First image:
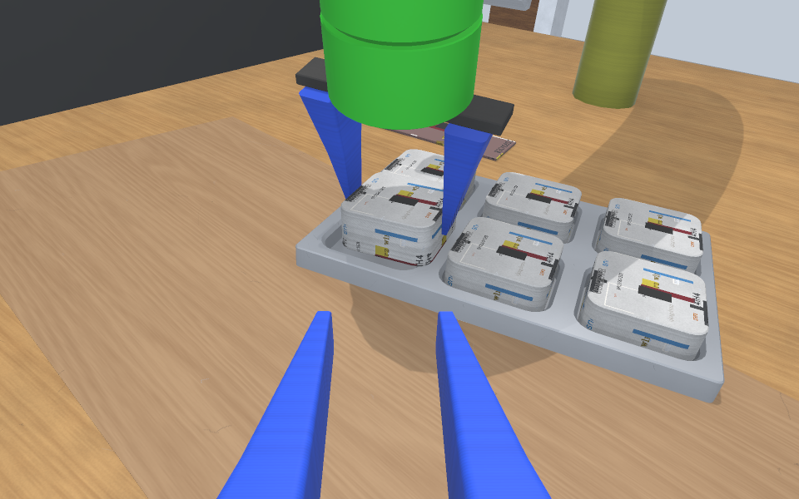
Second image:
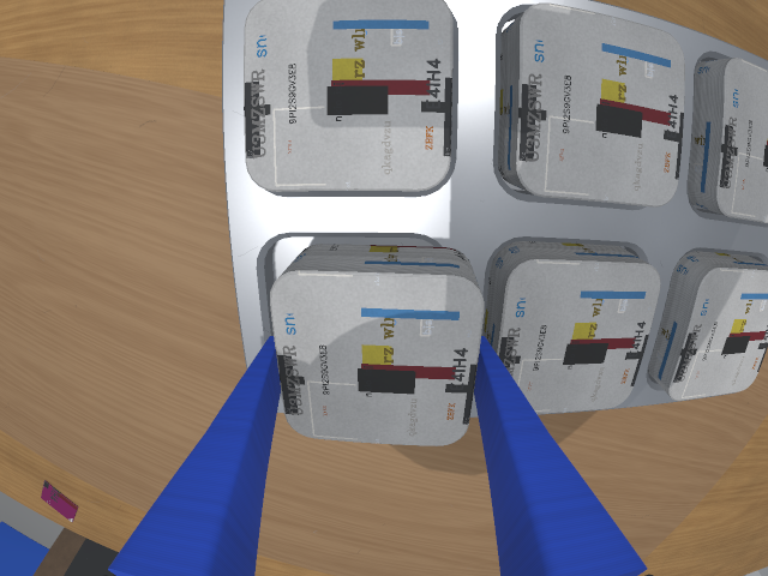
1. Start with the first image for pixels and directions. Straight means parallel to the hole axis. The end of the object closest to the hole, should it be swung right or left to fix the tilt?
It should be swung left.
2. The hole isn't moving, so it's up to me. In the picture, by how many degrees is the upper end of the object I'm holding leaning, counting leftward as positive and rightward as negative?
3.4°
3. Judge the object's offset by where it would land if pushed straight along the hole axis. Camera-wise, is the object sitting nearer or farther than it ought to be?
nearer
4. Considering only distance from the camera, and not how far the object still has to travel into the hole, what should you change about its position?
Move it farther from the camera
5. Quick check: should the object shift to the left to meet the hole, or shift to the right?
It should shift to the left.
